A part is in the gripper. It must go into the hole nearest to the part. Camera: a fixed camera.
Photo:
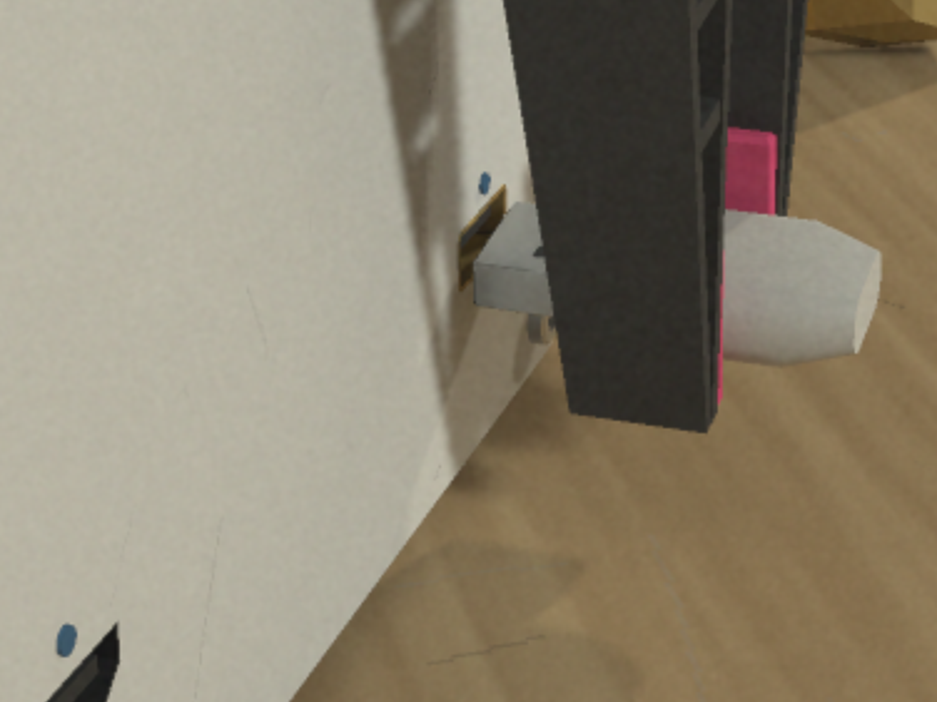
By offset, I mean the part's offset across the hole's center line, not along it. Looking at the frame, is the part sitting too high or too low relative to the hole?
Too low

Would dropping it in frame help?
No
